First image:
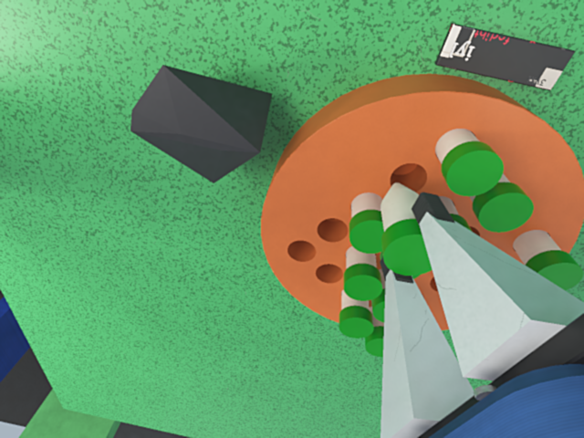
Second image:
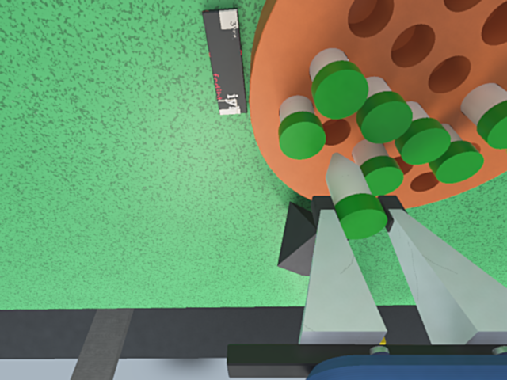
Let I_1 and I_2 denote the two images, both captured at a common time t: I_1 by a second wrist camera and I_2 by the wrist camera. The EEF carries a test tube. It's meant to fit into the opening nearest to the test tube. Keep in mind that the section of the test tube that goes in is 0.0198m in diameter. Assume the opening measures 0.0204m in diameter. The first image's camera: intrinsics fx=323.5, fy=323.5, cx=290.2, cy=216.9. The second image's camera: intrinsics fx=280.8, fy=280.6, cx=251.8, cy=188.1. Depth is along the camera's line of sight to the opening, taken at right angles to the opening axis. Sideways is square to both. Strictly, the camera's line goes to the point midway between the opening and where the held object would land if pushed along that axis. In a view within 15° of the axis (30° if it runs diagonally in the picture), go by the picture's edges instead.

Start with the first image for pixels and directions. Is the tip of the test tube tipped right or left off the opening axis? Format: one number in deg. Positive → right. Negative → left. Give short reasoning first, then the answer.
Tip at [396, 186]
50 mm back along its center line: [411, 250]
If it were straight, that would be at [413, 247]
The difference has a component of 2.2 px left
At about 2.5 px/mm, that's 2.2 / 2.5 = 0.9 mm
Its back end leans asin(0.9 / 50) = 1° that way, so its tip points right
Answer: 1

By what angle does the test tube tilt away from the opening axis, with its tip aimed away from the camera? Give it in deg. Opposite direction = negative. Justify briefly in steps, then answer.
If it were straight, the test tube would be seen about 32° from end-on
It's seen about 34° from end-on
Its back end leans 34 - 32 = 2° away from the camera, so its tip points towards the camera
Answer: -2

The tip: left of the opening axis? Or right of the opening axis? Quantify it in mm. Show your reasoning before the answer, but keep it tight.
Tip at [396, 186], opening at [408, 179]
Gap along the axis ≈ 12.3 mm
Pushed straight in, it lands at [393, 175]
Its miss has a component of 13.0 px left
Scale that way ≈ 1.85 px/mm
Offset = 13.0 / 1.85 = 7.0 mm
Answer: Left, 7.0 mm

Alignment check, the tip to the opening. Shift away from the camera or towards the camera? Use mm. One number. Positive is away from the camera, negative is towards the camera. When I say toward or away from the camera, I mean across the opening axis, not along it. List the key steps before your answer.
The first image: tip at [396, 186], opening at [408, 179]
The second image: tip at [335, 155], opening at [333, 132]
Let g be the gap along the axis, d the offset away from the first image's camera, and s the offset to the right in the first image
s ≈ -7.0 mm
In the first image it looks 1.8 mm out along the axis: 0.52 g + 0.85 d + 0.03 s = 1.8
In the second image it looks 13.7 mm out along the axis: 0.6 g - 0.17 d - 0.78 s = 13.7
Solving: g = 12.3 mm, d = -5.1 mm
Answer: 5.1
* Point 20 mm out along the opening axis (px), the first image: [414, 198]
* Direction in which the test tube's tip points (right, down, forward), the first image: [0.13, -0.61, 0.78]
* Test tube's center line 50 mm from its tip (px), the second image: [359, 219]
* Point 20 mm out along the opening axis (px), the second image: [340, 152]
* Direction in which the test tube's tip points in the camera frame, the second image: [-0.02, -0.71, 0.70]
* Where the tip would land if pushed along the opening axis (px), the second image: [331, 143]

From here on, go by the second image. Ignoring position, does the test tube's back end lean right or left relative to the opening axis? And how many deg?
Right, 1°
